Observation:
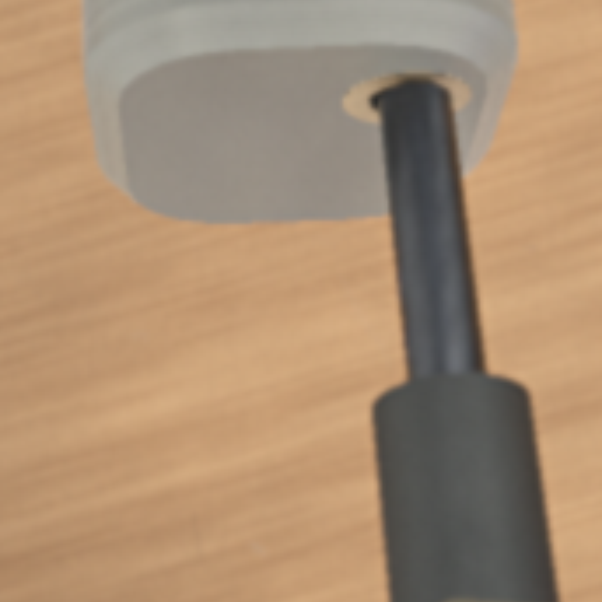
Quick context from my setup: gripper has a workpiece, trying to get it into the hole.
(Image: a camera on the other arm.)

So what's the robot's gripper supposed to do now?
Tilt the workpiece's back end 8 deg to the far side, pivoting on its tip. Move the workpiece 2 mm to the far side. Then guide it straight in.
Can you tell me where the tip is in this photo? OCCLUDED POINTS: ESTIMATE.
x=413, y=91
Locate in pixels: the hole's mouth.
x=406, y=98
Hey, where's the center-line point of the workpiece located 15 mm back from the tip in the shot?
x=444, y=348
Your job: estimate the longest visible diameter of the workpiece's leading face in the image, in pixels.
52
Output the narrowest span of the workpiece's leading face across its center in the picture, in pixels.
27
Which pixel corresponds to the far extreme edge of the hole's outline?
x=408, y=113
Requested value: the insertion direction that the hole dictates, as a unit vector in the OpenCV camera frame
[-0.02, -0.91, 0.41]
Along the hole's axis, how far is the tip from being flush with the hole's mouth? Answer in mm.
1 mm
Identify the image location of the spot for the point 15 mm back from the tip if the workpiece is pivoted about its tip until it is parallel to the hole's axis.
x=438, y=362
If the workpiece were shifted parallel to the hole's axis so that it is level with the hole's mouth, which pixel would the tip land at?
x=413, y=83
